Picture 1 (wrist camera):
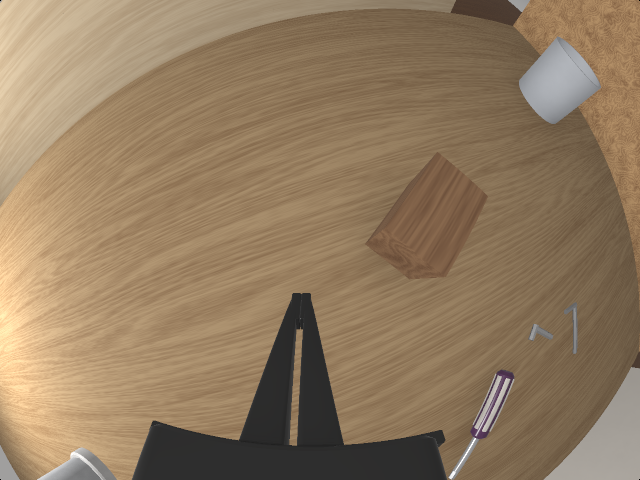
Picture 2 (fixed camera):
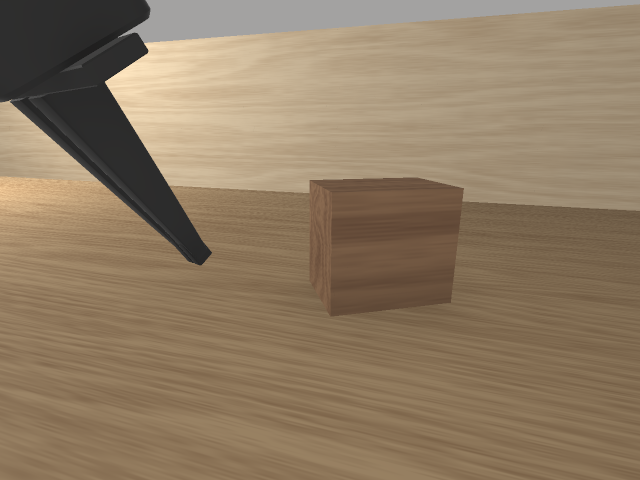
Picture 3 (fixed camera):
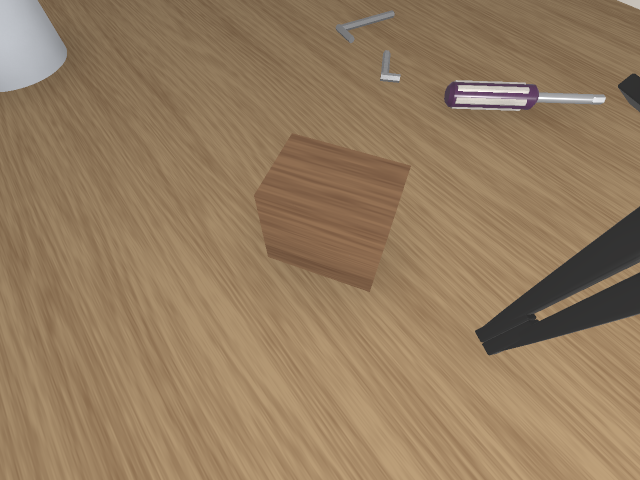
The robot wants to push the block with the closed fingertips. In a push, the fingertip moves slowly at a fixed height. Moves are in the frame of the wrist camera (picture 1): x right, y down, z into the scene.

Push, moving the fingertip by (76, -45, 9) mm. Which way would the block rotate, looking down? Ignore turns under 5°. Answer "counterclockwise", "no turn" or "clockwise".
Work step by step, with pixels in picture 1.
The push goes from (301, 298) to (406, 232).
In picture 1, it goes mostly right.
The center of mass is at (424, 221). Projected to the push's height, it's at (416, 226).
The push's line passes through the center of mass.
Pushing right, through the center of mass, slides it with almost no turn.
Answer: no turn
